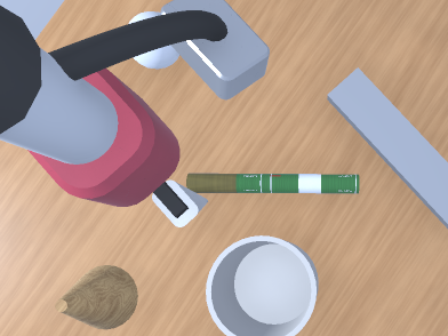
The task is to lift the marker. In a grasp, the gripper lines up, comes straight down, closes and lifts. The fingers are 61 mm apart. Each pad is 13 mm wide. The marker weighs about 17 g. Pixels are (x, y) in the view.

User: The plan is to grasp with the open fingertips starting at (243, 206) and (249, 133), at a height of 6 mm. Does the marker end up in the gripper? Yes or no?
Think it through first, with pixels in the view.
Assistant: Way in: clear.
The fingers overlap it by 10 mm from their tips.
Width at the pads: 16 mm
Once gripped, the pads press on it head-on.
Weight: about 17 g
Center of mass: (273, 183), 26 mm horizontally from the middle of where it's gripped
The pads can hold that.
Answer: Yes
